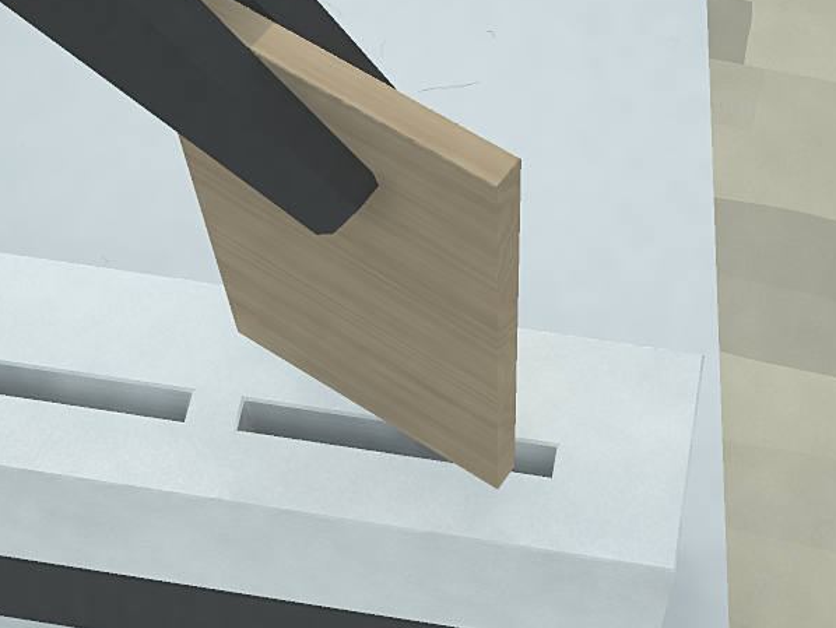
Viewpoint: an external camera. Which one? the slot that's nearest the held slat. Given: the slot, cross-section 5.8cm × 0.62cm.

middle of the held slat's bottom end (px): (373, 398)
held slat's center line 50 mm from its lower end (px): (350, 247)
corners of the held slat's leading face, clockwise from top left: (255, 311), (514, 467), (497, 490), (237, 332)
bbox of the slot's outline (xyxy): [236, 399, 557, 476]
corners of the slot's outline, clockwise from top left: (244, 399), (557, 445), (552, 476), (236, 429)
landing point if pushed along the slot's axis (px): (375, 409)
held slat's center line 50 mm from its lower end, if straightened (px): (348, 245)
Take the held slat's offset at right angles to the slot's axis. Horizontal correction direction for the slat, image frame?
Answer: right
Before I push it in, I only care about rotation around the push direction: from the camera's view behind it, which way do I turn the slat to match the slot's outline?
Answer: Counterclockwise
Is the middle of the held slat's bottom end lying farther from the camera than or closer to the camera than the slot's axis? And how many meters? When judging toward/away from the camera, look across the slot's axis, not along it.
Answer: farther, 0.0063 m
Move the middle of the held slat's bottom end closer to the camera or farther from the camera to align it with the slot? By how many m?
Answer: closer, 0.0063 m
